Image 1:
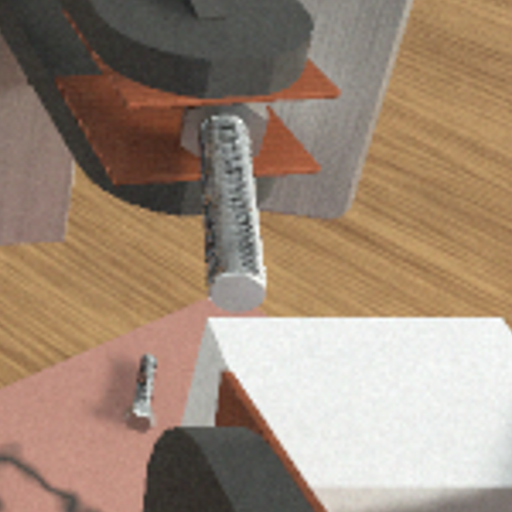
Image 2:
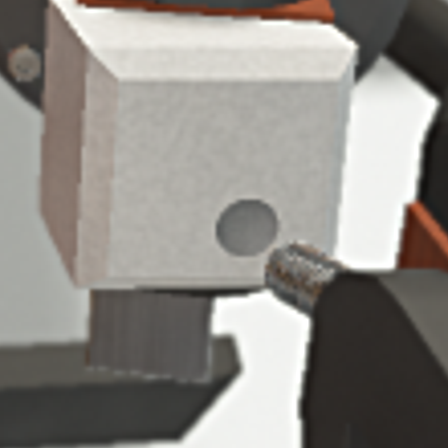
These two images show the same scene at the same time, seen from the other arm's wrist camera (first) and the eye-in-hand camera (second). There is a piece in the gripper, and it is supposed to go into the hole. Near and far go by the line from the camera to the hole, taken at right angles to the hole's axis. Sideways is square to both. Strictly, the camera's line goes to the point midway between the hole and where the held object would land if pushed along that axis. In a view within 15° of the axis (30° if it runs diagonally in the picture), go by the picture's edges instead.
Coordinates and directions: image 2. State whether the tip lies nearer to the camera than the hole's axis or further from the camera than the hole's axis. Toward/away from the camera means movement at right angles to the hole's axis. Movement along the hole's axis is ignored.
nearer

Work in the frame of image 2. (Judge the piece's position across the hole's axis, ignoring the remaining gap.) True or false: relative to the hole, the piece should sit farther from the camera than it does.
True

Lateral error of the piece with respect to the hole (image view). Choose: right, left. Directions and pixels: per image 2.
Right

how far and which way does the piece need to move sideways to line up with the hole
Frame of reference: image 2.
0.7 mm left

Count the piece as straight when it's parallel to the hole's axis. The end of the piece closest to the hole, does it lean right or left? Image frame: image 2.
It leans left.

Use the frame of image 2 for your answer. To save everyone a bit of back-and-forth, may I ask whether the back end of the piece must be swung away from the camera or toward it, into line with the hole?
Away

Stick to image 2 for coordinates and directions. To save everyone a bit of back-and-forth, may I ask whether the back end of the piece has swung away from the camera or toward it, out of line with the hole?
Toward
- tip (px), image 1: (236, 293)
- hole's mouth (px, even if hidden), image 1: (261, 379)
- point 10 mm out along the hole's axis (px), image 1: (224, 295)
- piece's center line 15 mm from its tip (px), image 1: (227, 185)
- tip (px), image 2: (293, 273)
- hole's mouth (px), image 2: (247, 228)
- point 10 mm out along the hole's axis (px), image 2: (291, 285)
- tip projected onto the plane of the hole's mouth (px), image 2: (247, 215)
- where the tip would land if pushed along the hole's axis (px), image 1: (276, 380)
